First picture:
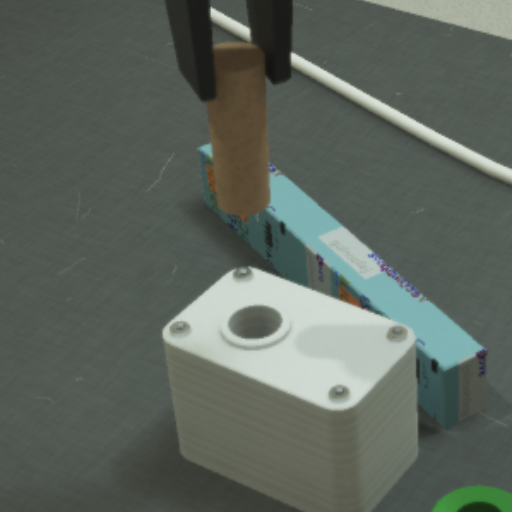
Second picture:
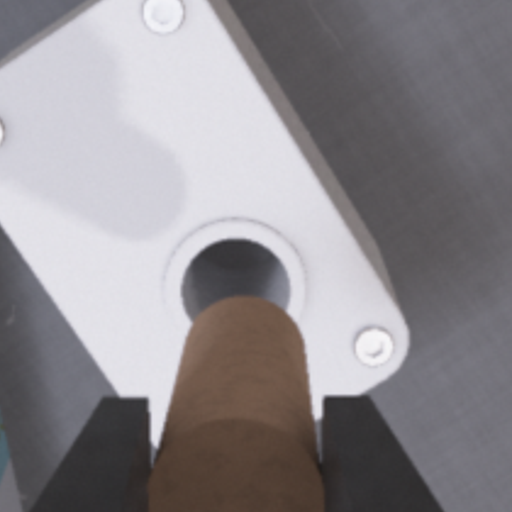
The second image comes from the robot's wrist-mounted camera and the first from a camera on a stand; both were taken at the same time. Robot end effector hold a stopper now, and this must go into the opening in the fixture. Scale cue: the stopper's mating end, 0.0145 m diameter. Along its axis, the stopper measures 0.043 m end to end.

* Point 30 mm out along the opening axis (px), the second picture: (235, 356)

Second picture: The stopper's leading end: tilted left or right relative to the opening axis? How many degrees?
Right, 1.4°
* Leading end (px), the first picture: (244, 200)
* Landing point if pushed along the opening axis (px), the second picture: (242, 259)
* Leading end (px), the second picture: (244, 356)
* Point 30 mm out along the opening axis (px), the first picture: (246, 236)
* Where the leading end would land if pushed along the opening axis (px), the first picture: (257, 332)
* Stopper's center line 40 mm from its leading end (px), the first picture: (233, 66)

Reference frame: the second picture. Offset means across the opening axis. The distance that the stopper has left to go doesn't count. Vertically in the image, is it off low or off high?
High

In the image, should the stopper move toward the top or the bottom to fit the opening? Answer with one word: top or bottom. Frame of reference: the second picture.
bottom
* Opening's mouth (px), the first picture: (255, 322)
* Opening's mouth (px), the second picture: (235, 291)
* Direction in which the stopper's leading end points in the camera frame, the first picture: [-0.05, 0.81, 0.59]
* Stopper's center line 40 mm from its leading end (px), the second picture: (235, 490)
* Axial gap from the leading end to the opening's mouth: 44.7 mm
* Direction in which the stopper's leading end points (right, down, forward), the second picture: [0.04, -0.36, 0.93]

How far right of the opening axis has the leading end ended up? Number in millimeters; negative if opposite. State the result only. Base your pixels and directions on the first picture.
+0.4
